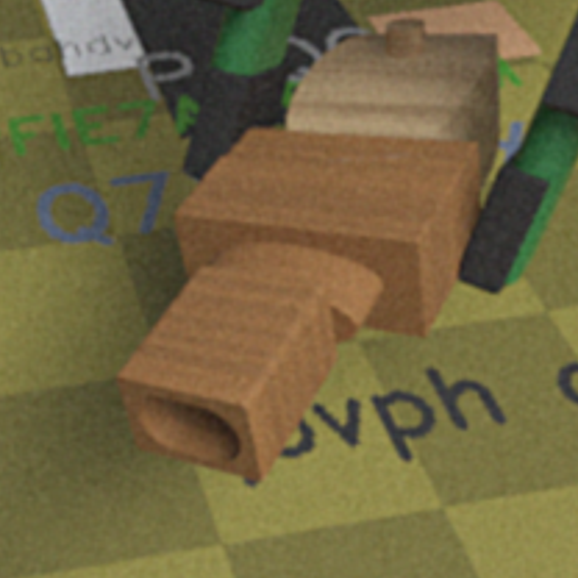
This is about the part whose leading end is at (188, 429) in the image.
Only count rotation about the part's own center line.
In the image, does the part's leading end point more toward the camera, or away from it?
toward
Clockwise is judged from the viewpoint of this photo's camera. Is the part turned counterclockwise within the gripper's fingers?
yes
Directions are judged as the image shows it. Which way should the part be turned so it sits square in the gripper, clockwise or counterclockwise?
clockwise
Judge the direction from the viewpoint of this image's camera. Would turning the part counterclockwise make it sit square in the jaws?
no
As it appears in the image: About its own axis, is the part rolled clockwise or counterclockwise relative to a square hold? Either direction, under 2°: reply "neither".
counterclockwise
